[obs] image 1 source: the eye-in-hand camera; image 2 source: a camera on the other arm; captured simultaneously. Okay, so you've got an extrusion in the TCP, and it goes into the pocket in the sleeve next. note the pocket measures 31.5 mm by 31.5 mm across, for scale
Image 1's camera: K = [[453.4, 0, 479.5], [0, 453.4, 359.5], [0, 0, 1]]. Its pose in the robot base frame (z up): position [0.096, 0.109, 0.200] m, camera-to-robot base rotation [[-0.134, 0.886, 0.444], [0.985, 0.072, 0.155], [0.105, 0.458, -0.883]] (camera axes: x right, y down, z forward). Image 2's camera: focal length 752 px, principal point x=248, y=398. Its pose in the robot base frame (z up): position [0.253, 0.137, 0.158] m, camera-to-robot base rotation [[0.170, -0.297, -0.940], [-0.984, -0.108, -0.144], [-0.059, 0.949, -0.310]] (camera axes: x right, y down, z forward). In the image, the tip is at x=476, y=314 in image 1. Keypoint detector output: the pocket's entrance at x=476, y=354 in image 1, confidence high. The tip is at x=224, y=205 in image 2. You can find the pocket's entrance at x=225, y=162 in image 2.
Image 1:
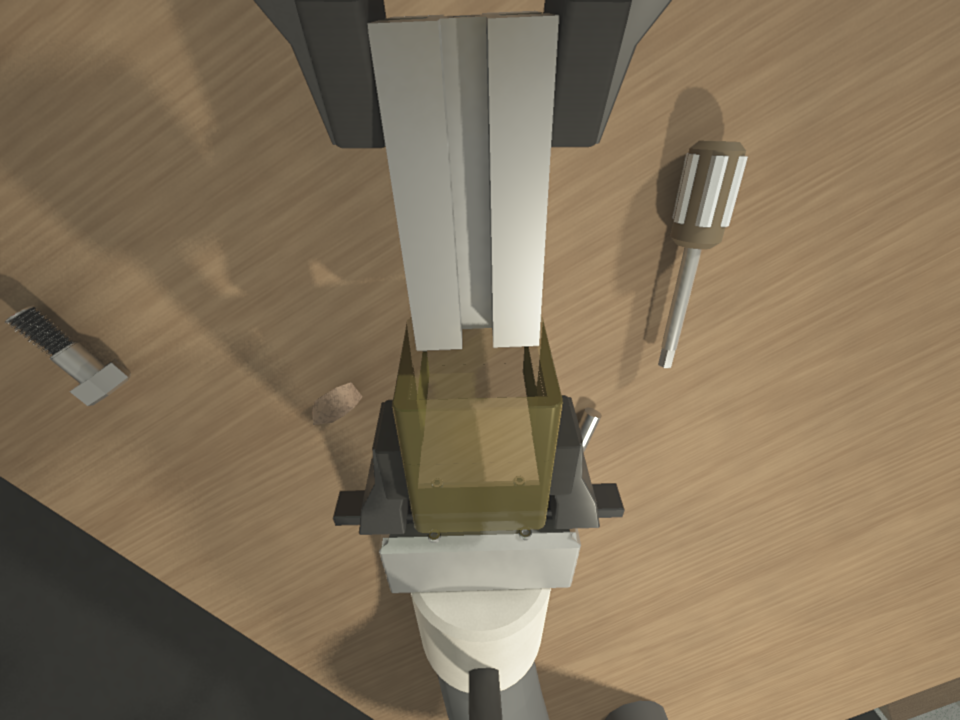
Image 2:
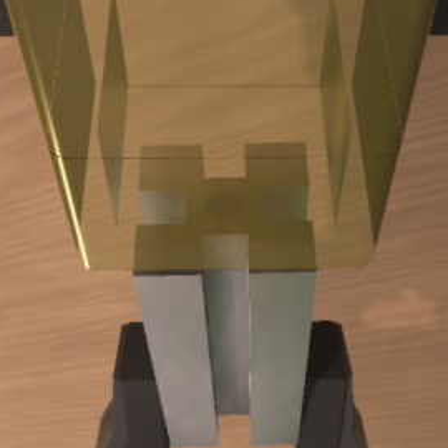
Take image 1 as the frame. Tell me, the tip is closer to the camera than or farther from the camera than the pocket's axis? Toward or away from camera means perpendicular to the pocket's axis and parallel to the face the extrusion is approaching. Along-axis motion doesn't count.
Farther
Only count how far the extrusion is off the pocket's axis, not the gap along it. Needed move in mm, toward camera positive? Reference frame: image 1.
2.5 mm
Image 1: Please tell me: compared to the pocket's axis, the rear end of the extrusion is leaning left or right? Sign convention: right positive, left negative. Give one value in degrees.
-1
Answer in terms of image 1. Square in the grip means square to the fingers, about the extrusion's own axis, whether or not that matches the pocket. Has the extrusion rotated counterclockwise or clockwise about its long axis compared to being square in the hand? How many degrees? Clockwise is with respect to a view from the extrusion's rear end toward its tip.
0°
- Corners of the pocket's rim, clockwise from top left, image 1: x=424, y=324, x=525, y=322, x=538, y=391, x=415, y=394
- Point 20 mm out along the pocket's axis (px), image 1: x=474, y=293
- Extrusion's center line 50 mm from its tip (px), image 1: x=467, y=106
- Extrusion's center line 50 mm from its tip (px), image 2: x=231, y=360
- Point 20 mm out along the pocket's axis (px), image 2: x=226, y=247
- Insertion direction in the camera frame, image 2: [0.02, -0.49, -0.87]
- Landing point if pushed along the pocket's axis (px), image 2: x=223, y=151
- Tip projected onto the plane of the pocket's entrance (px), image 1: x=477, y=349
